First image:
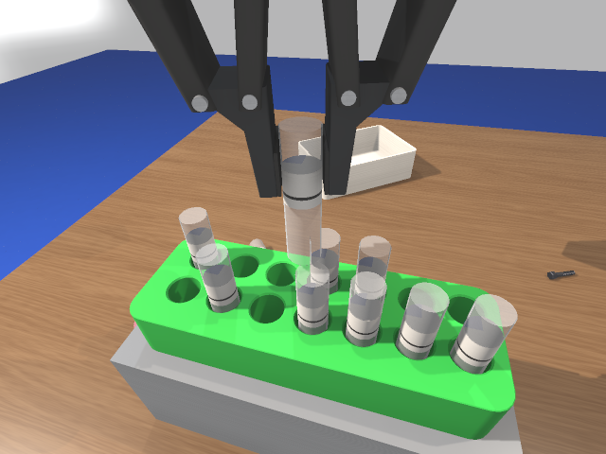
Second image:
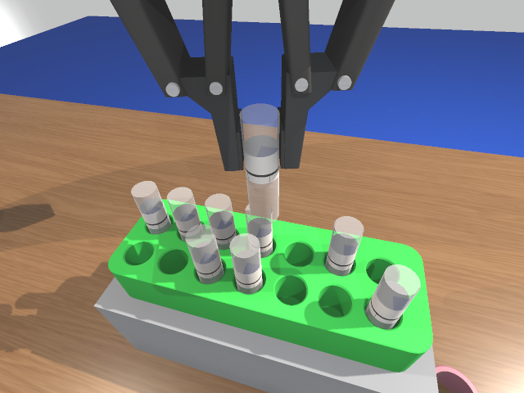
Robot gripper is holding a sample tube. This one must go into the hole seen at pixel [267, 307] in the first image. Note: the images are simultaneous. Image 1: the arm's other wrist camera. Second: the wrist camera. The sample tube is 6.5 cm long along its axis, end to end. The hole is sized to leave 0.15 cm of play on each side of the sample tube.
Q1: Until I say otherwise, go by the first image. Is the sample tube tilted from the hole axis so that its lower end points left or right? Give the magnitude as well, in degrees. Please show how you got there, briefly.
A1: Lower end at (304, 254)
50 mm back along its center line: (301, 162)
If it were straight, that would be at (301, 164)
The difference has a component of 1.1 px right
At about 2.52 px/mm, that's 1.1 / 2.52 = 0.4 mm
Its back end leans asin(0.4 / 50) = 0° that way
So: 0 deg

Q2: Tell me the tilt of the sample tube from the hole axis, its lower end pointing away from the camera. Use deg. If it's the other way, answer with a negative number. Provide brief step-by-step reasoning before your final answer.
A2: Lower end at (304, 254)
50 mm back along its center line: (301, 162)
If it were straight, that would be at (301, 164)
The difference has a component of 2.5 px farther from the camera
At about 1.27 px/mm, that's 2.5 / 1.27 = 2.0 mm
Its back end leans asin(2.0 / 50) = 2° that way, so its lower end points closer to the camera
So: -2
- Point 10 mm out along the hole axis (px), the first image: (265, 296)
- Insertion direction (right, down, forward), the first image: [0.03, 0.77, 0.64]
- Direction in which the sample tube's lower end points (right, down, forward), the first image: [0.02, 0.80, 0.61]
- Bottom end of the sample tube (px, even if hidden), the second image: (264, 214)
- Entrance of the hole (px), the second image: (298, 253)
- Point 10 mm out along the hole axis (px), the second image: (299, 244)
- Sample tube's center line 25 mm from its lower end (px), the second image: (263, 183)
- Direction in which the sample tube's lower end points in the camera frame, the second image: [0.04, 0.69, 0.72]
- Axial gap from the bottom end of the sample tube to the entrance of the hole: 40.9 mm
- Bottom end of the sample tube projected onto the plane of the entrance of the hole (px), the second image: (266, 254)
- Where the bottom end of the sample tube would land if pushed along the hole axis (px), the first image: (306, 305)

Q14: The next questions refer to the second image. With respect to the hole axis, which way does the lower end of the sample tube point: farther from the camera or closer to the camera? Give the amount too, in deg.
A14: 2 deg farther
